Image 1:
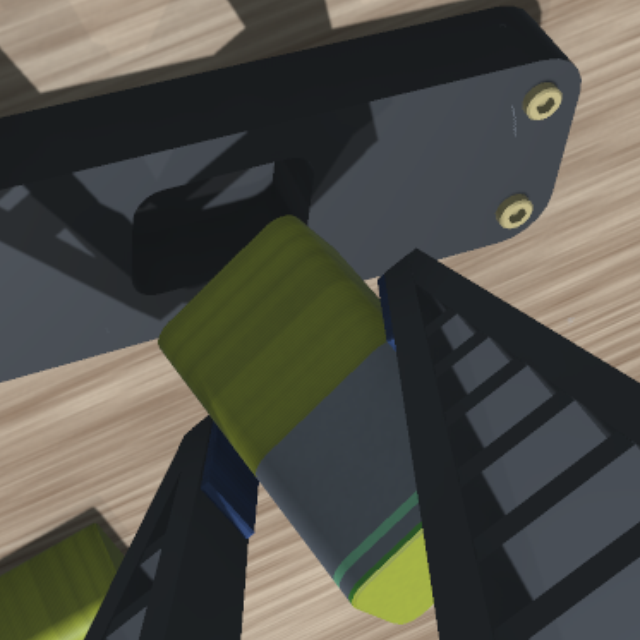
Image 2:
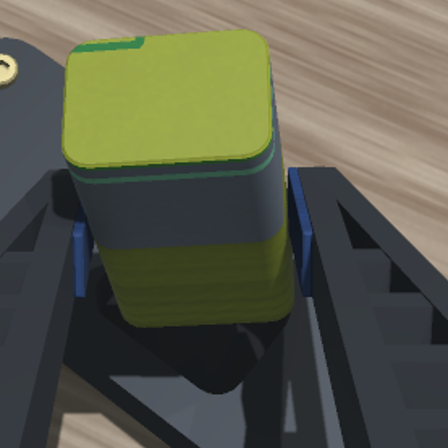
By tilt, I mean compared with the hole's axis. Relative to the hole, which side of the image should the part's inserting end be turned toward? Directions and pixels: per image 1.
Right
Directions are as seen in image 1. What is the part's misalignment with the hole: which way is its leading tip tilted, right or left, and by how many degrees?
Left, 7 degrees
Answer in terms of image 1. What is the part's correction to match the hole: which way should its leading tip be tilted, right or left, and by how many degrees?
Right, 7 degrees
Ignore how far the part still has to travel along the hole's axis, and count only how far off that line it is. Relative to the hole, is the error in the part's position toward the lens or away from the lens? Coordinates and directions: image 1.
Away from the lens
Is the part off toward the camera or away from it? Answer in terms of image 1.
away
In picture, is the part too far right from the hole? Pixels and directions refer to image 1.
No
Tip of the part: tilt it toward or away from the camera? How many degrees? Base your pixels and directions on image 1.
Away, 3°
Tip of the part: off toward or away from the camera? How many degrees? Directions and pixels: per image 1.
Toward, 3°
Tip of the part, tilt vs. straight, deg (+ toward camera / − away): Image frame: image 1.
3°
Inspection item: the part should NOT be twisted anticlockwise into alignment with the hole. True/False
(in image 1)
True
